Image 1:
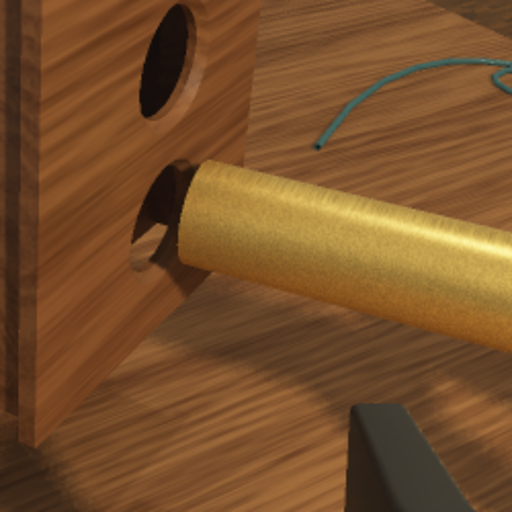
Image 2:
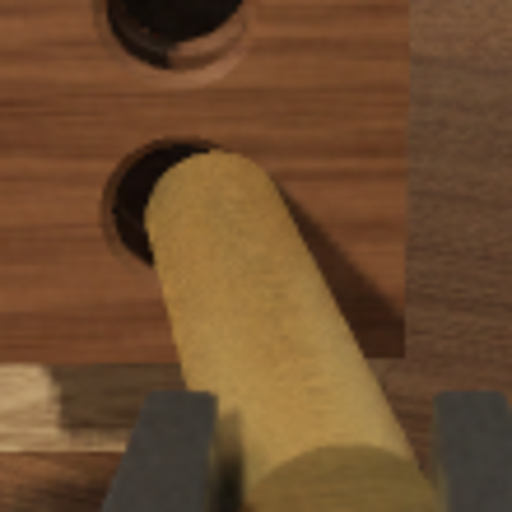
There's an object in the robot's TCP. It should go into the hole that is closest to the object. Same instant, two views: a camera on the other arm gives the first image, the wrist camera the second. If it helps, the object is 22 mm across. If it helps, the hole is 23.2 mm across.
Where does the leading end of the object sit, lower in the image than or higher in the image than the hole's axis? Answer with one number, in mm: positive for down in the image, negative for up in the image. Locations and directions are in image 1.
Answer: -4.1
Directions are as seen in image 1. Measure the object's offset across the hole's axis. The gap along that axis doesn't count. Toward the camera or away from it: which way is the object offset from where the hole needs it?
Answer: Away
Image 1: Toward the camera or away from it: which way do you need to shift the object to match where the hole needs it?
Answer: Toward
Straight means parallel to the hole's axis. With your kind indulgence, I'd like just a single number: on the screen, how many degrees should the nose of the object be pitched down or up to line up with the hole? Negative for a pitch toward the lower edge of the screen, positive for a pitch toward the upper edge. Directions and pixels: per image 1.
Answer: +4.8°
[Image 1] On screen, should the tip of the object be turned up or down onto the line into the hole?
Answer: up
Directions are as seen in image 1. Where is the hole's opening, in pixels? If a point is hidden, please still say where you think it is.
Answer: [164, 221]
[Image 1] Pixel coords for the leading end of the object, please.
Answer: [197, 212]
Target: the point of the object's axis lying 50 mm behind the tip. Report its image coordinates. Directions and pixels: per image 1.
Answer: [442, 275]
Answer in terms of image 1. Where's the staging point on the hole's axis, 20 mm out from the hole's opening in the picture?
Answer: [252, 253]
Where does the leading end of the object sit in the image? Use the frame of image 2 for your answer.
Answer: [214, 217]
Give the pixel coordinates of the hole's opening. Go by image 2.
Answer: [182, 215]
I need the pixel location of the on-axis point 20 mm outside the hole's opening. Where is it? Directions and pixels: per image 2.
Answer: [178, 260]
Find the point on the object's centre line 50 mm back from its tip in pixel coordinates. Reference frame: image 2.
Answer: [262, 342]
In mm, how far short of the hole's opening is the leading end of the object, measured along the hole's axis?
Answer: 4.7 mm
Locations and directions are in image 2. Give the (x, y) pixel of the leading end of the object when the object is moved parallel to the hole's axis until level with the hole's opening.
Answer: [214, 207]
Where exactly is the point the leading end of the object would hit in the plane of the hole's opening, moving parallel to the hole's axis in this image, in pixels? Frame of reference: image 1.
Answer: [177, 205]
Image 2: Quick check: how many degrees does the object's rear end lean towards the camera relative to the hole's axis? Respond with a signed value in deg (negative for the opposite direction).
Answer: +1.2
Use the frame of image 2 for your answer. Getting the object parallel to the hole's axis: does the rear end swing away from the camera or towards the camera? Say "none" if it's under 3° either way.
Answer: none
